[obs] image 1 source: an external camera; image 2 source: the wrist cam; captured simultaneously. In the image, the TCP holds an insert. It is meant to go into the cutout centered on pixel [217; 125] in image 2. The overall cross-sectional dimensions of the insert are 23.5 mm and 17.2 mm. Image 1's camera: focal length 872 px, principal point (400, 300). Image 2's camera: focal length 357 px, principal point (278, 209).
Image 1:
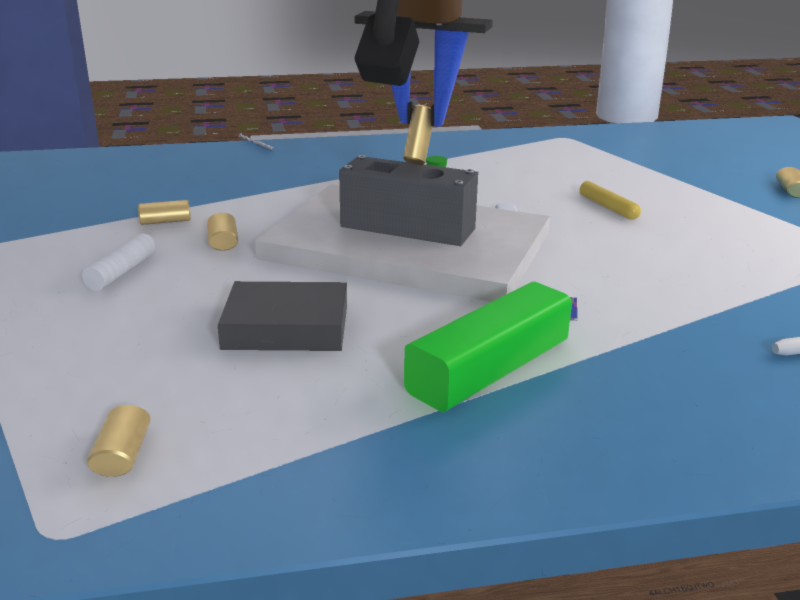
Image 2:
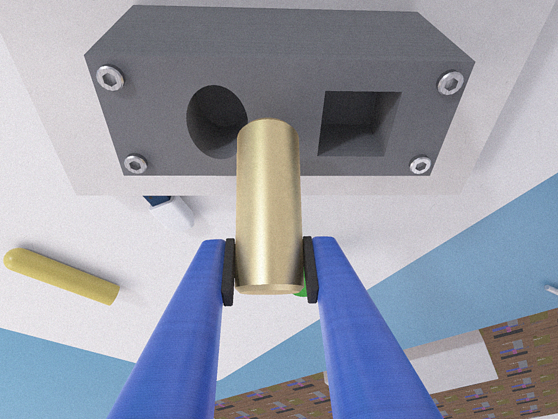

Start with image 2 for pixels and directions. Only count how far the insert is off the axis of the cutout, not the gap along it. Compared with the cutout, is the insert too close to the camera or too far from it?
Too close
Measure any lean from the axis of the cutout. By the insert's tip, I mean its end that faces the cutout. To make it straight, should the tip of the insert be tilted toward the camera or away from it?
The tip should be tilted 31° away from the camera.
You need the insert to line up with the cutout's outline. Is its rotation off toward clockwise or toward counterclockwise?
It's off toward counterclockwise.
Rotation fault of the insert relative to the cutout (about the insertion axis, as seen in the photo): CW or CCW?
CCW
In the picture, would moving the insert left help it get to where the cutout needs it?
Yes
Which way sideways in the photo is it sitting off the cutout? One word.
right
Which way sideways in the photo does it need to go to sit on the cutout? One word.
left
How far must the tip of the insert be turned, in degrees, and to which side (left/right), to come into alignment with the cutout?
3 degrees, right
